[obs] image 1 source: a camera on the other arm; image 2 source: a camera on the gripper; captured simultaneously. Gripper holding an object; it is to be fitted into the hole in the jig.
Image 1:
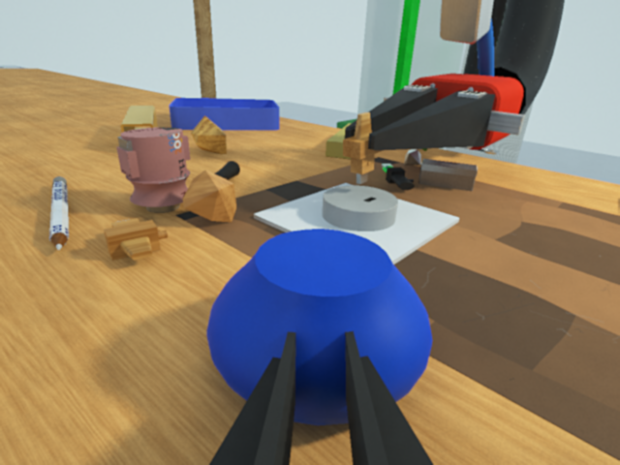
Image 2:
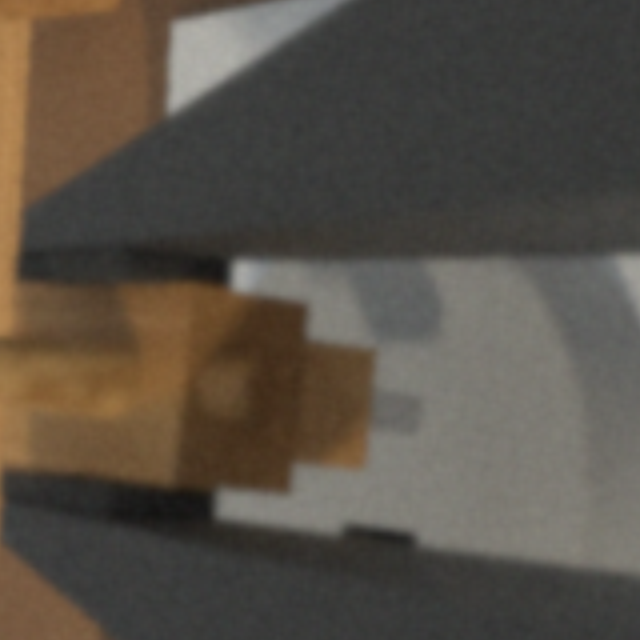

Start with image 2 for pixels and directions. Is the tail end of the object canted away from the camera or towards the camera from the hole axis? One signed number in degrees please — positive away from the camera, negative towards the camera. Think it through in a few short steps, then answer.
If it were straight, the object would be seen about 44° from end-on
It's seen about 48° from end-on
Its tail end leans 48 - 44 = 4° away from the camera, so its tip points towards the camera
Answer: 4

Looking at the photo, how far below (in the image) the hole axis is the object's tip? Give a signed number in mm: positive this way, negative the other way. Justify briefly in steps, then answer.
Tip at (387, 414), hole at (377, 552)
Gap along the axis ≈ 7.5 mm
Pushed straight in, it lands at (445, 417)
Its miss has a component of 136.5 px up in the image
Scale that way ≈ 11.15 px/mm
Offset = 136.5 / 11.15 = 12.2 mm
Answer: -12.2

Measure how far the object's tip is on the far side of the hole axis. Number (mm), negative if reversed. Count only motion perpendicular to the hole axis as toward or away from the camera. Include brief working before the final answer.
Image 2: tip at (387, 414), hole at (377, 552)
Image 1: tip at (361, 182), hole at (370, 199)
Let g be the gap along the axis, d the offset away from image 2's camera, and s the offset downward in image 2
s ≈ -12.2 mm
In image 2 it looks -1.0 mm out along the axis: 0.7 g + 0.71 d + 0.04 s = -1.0
In image 1 it looks 11.5 mm out along the axis: 0.94 g - 0.3 d - 0.16 s = 11.5
Solving: g = 7.6 mm, d = -8.2 mm
Answer: -8.2

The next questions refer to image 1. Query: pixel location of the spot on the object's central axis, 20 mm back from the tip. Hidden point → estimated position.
(362, 153)

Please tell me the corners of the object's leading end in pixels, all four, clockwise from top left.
(356, 183), (363, 180), (367, 180), (360, 184)

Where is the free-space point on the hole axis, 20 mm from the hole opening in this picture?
(373, 170)

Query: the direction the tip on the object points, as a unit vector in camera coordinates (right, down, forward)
[0.03, 0.88, 0.47]

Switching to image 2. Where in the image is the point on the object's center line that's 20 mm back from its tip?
(203, 392)

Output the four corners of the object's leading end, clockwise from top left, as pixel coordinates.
(357, 393), (423, 396), (419, 436), (353, 431)

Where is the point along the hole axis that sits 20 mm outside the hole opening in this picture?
(213, 554)

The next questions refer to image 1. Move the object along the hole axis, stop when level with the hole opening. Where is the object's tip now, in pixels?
(360, 192)
